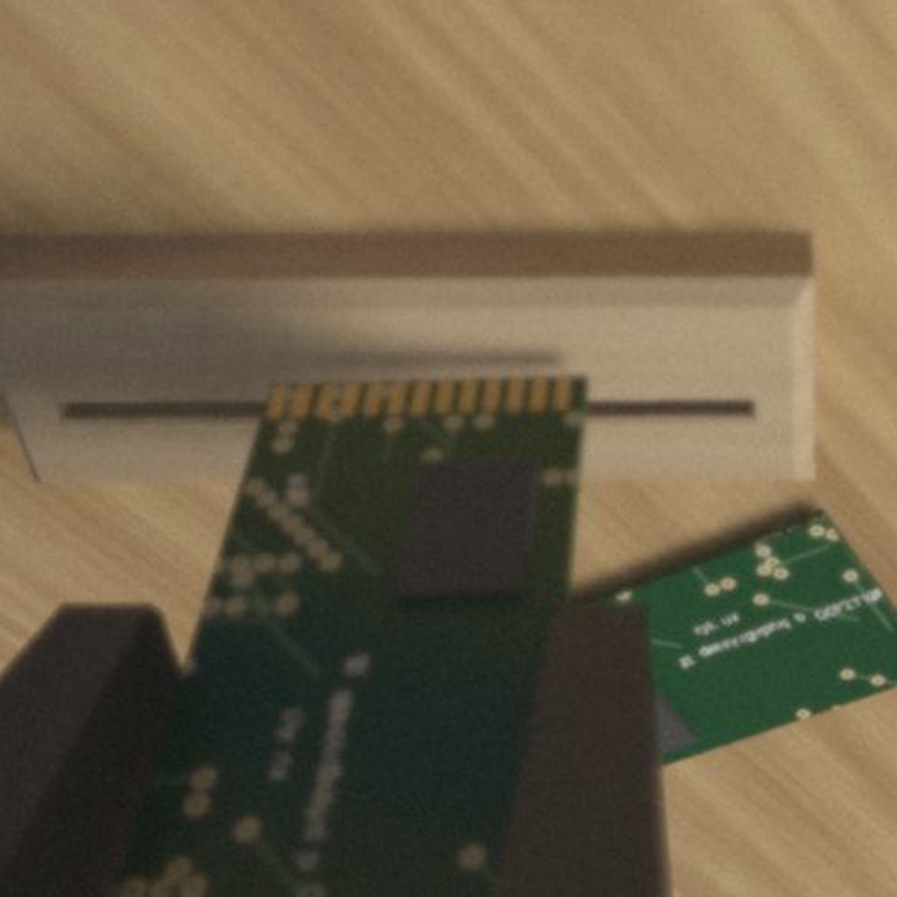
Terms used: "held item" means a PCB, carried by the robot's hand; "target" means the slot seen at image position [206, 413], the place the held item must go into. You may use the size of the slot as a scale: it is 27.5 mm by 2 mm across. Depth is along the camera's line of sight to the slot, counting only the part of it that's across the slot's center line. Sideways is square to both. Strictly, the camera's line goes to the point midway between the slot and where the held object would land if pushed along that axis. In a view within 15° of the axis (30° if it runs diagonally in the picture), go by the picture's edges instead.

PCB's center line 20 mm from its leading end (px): [392, 577]
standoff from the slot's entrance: 3.1 mm
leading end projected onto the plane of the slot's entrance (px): [438, 361]

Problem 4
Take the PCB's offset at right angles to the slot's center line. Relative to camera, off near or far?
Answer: Near

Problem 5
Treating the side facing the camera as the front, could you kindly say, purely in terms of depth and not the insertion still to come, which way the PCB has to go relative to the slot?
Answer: Toward the back

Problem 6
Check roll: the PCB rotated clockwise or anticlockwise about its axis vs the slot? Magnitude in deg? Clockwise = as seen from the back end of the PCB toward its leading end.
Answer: 0 degrees

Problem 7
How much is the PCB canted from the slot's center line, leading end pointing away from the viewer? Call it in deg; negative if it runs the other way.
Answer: -4

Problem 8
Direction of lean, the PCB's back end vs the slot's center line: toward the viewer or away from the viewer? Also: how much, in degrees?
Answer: 4 degrees away

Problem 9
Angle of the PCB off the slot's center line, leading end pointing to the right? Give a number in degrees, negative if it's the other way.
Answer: -5

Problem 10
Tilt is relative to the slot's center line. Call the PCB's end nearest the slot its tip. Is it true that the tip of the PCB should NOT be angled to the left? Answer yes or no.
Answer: yes
